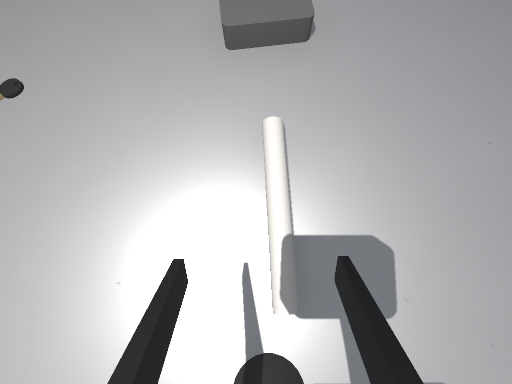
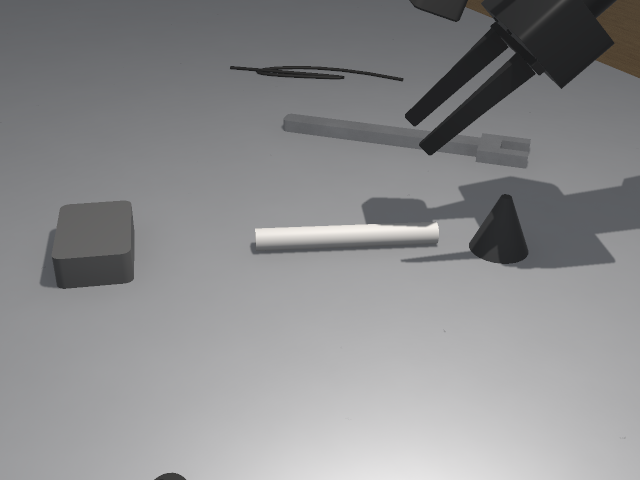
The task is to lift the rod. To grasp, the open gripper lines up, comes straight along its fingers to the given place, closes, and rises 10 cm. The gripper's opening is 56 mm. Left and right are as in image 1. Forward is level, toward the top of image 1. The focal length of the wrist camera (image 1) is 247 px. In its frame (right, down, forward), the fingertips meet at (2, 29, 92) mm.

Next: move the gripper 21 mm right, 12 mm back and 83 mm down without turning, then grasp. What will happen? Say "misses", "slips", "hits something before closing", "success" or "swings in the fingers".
misses
